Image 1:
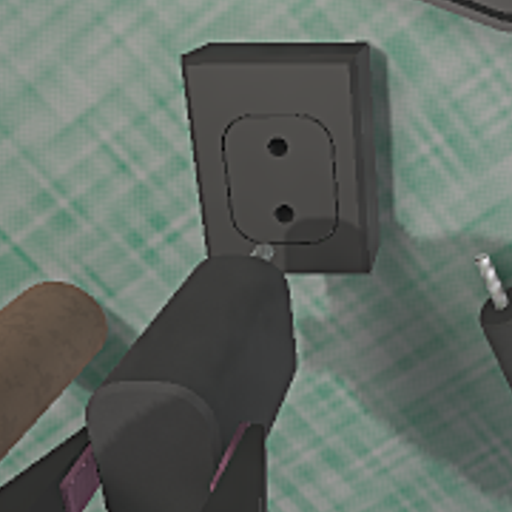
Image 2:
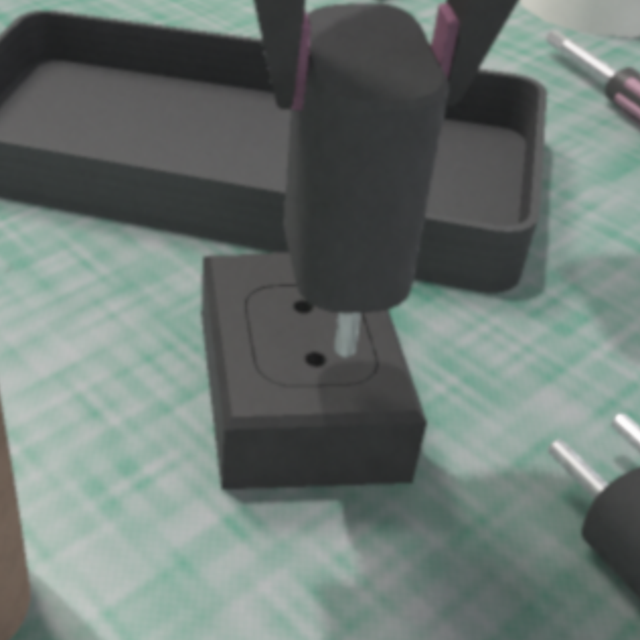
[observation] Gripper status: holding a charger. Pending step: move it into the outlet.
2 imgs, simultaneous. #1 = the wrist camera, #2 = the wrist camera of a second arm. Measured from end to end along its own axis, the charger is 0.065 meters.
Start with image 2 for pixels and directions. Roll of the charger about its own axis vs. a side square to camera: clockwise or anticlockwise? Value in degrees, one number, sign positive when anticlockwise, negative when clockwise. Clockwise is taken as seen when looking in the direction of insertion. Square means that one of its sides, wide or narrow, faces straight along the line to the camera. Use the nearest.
14

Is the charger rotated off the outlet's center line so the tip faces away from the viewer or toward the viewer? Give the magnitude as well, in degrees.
away, 3 degrees

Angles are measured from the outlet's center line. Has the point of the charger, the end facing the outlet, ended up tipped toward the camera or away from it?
Away from it

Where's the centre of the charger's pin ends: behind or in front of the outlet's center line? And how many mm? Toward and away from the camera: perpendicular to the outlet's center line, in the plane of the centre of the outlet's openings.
in front, 18.7 mm

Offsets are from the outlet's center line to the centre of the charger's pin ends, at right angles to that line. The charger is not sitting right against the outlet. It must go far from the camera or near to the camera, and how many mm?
Far from the camera, by 18.7 mm.

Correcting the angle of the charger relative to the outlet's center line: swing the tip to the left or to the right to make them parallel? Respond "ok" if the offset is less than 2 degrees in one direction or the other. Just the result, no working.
ok

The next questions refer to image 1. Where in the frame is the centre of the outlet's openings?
[281, 181]

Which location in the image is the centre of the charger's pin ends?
[269, 283]

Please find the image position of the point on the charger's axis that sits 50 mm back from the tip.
[190, 416]

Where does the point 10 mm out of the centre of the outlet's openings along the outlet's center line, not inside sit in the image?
[271, 194]

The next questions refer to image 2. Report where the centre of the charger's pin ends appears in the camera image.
[336, 318]

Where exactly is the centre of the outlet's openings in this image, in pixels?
[309, 332]

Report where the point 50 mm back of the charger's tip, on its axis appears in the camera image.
[360, 120]

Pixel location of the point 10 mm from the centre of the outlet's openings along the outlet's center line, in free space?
[312, 301]

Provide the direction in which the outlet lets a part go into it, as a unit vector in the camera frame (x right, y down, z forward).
[0.02, 0.78, 0.63]

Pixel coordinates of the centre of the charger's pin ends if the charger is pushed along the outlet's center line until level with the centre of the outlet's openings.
[326, 389]

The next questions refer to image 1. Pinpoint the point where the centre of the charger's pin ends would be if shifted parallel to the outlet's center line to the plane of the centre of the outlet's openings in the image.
[290, 247]

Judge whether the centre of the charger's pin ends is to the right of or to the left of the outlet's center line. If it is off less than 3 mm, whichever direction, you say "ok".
ok

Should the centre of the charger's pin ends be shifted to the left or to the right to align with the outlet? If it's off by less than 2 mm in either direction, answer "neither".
neither
